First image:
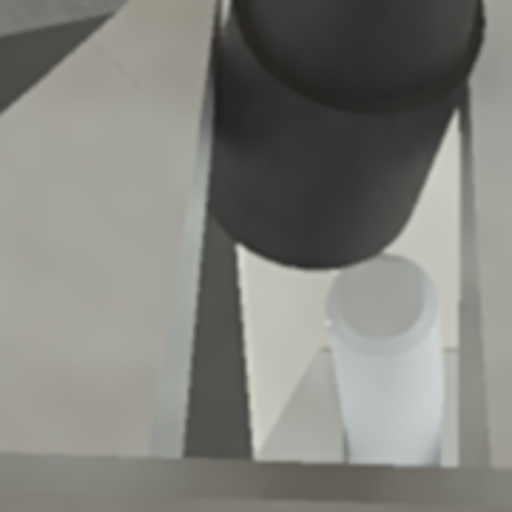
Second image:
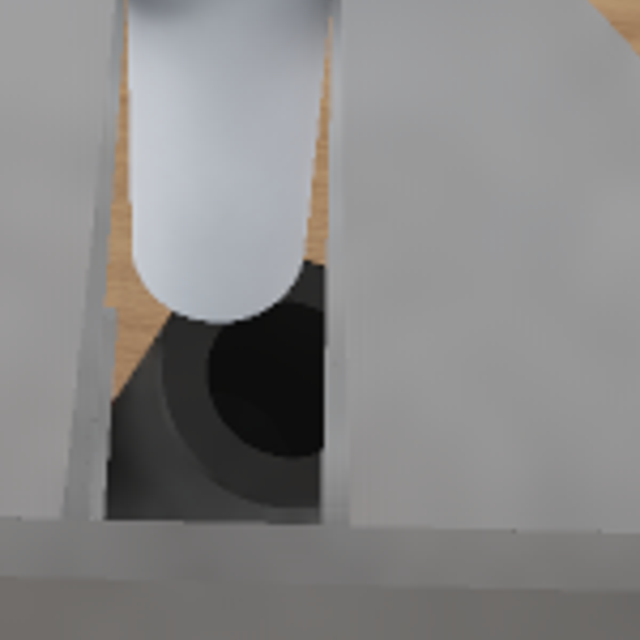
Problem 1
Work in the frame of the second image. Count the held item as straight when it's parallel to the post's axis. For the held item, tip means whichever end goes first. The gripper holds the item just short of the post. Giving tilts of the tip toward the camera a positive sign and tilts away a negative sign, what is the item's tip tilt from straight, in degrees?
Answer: +3°
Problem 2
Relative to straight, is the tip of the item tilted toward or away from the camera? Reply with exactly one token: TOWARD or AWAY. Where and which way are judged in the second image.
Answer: TOWARD
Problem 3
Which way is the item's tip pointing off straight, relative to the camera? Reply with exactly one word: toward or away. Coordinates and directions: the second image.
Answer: toward
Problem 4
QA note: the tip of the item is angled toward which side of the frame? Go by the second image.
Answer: Right
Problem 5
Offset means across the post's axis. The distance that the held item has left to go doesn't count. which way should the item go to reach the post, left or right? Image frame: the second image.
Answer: left
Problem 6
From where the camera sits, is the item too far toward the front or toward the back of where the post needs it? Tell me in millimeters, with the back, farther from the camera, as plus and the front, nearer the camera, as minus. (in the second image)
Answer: +1.2 mm
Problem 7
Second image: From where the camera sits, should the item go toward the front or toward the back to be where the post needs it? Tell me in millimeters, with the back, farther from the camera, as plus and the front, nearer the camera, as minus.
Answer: -1.2 mm
